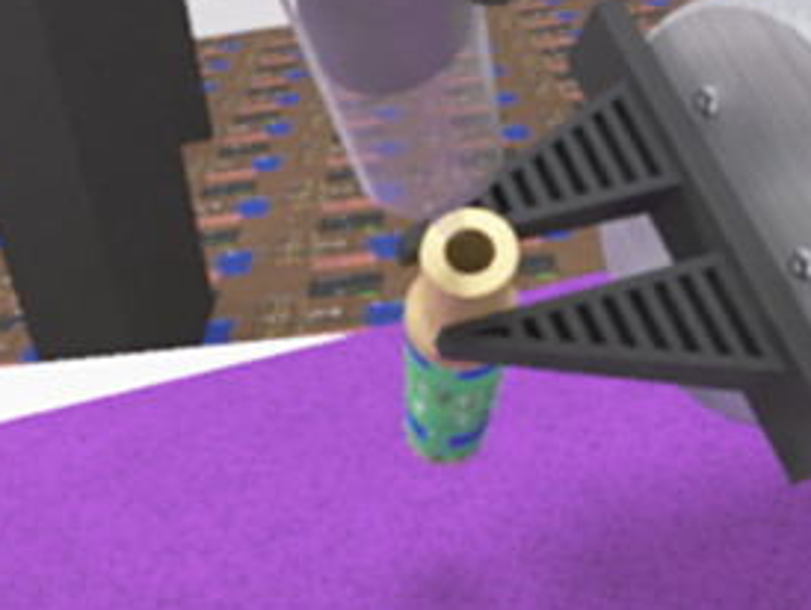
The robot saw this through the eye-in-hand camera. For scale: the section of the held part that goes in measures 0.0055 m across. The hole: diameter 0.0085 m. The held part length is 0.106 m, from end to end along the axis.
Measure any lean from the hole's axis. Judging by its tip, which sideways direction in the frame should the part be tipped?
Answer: Left
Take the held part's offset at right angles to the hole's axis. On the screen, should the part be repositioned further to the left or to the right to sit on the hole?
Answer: It should be repositioned further to the right.
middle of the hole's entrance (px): (469, 251)
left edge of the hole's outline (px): (442, 248)
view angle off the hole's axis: 26°
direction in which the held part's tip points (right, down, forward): [0.28, 0.29, 0.92]
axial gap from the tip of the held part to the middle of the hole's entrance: 9 mm
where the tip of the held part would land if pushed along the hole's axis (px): (448, 251)
